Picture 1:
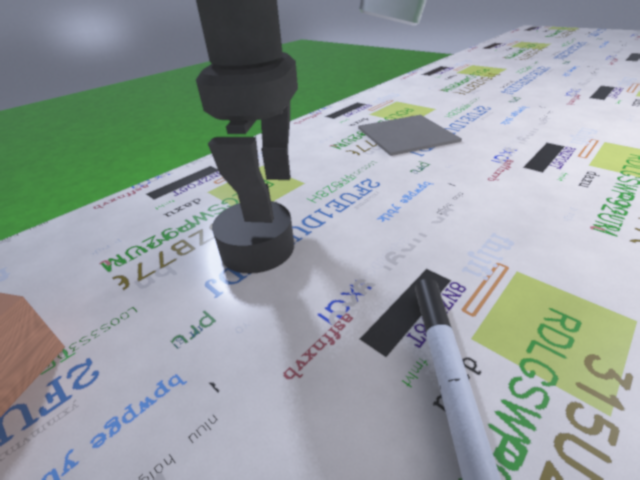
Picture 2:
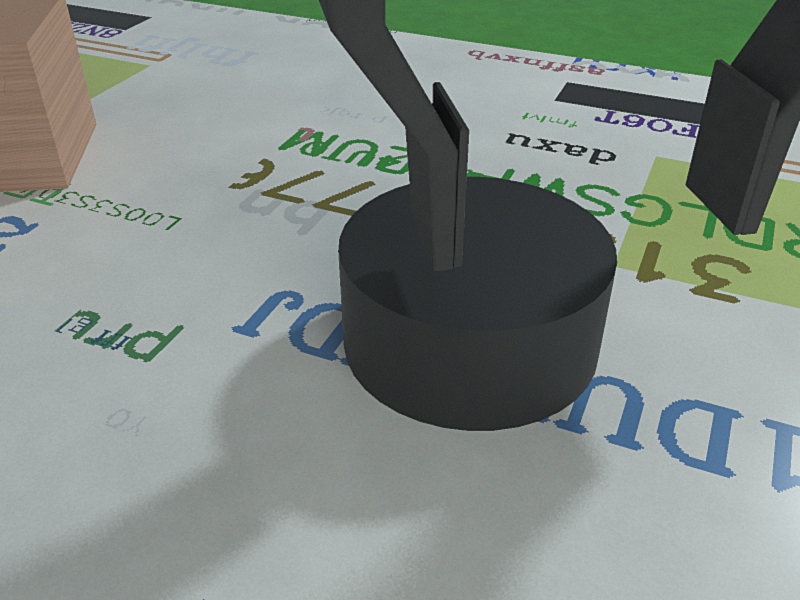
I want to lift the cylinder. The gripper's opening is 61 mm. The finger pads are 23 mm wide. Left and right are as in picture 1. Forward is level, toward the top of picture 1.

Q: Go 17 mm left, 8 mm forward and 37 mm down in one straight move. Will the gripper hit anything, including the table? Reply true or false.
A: true
